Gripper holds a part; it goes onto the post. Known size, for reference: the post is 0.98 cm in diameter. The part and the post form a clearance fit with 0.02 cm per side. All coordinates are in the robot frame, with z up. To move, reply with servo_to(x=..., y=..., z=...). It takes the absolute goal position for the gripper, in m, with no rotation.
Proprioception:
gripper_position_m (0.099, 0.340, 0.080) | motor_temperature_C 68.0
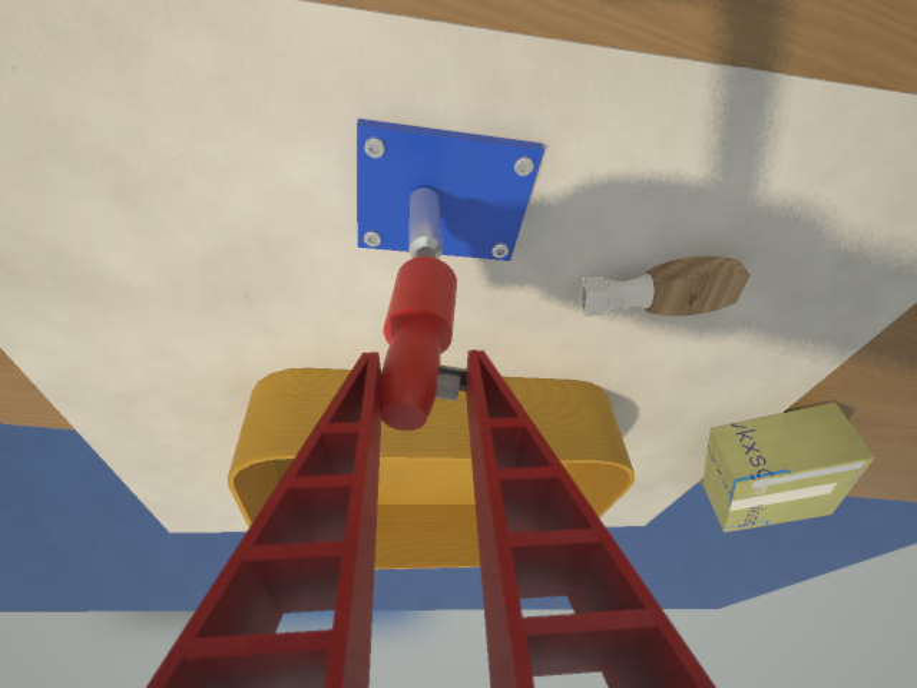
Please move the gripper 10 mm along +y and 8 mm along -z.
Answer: servo_to(x=0.099, y=0.350, z=0.072)
